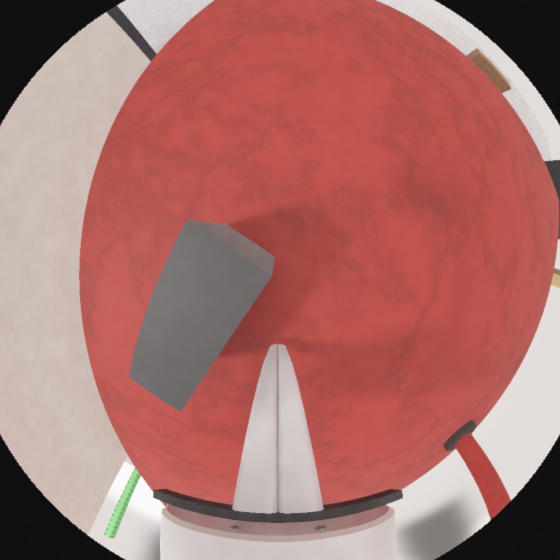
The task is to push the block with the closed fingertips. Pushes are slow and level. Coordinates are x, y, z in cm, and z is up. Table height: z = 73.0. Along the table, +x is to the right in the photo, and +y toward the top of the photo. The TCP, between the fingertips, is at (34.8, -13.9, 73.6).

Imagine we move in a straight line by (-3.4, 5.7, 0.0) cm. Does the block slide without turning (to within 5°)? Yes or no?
No
